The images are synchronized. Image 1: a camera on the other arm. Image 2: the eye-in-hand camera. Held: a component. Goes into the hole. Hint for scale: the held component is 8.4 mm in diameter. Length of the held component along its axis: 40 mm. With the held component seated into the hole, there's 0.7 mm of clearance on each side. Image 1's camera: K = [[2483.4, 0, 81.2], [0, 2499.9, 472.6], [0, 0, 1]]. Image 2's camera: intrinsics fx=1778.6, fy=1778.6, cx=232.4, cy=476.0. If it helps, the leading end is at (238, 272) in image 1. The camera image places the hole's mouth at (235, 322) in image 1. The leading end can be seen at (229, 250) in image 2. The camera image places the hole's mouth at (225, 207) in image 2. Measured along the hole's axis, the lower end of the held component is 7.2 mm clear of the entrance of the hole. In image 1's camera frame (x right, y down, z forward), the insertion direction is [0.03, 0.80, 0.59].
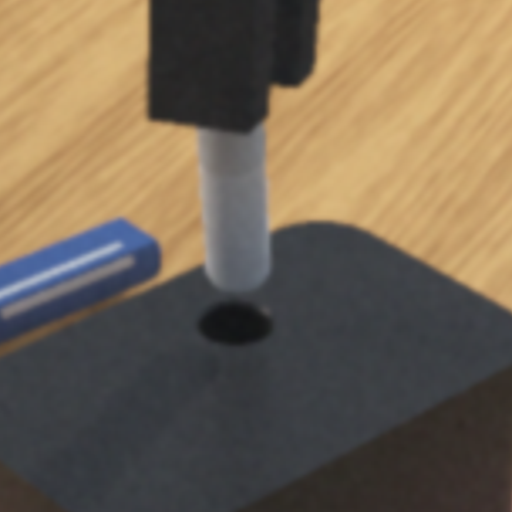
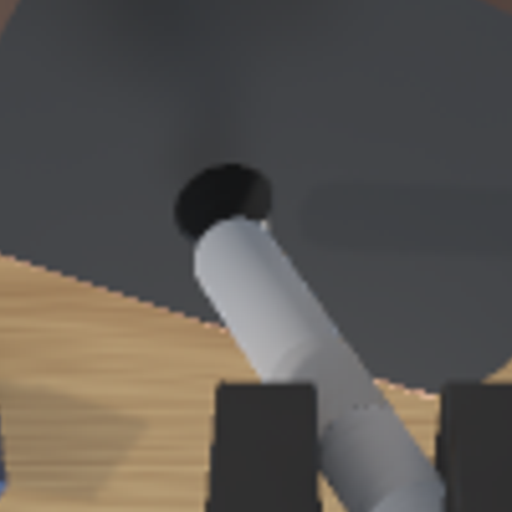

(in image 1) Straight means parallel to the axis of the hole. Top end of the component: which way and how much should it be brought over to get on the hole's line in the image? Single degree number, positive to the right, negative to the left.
3°
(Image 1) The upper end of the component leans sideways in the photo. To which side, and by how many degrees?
Left, 3°
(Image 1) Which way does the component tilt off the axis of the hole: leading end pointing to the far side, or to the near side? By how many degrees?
far side, 11°
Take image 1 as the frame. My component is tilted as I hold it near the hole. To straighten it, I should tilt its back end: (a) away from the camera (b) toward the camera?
a
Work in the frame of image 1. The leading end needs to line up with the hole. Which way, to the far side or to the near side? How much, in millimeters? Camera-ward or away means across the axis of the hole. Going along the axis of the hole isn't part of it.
near side, 0.8 mm
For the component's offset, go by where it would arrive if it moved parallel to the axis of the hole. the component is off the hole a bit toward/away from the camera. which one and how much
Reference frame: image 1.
away, 0.8 mm
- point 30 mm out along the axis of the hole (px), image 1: (236, 118)
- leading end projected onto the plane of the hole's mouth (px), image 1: (238, 319)
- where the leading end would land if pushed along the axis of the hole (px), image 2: (216, 207)
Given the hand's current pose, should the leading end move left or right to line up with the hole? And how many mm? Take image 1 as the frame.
left, 0.4 mm
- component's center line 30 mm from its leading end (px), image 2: (359, 444)
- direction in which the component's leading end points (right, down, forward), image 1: [0.09, 0.67, 0.73]
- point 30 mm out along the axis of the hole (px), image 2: (286, 405)
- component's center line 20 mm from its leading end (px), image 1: (231, 153)
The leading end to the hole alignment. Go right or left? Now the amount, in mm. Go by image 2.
right, 0.9 mm
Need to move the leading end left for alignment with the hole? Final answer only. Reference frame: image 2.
no
